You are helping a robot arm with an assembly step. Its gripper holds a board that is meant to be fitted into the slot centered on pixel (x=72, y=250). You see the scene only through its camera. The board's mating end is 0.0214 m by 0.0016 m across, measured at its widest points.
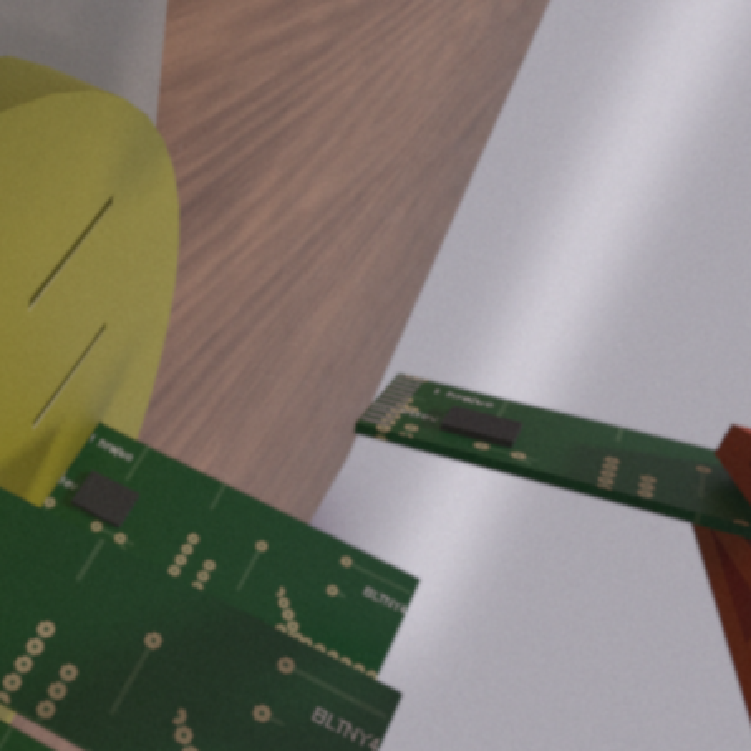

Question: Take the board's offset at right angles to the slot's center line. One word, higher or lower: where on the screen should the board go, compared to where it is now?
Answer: higher
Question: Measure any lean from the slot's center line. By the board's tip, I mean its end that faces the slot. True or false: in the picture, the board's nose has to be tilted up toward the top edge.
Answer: True
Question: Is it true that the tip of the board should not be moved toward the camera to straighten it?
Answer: No
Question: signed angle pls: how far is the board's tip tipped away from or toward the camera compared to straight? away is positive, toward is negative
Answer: +9°
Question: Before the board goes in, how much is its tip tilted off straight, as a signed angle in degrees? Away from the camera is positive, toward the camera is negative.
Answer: +9°
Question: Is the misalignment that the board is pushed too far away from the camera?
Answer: Yes
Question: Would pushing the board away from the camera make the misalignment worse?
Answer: Yes
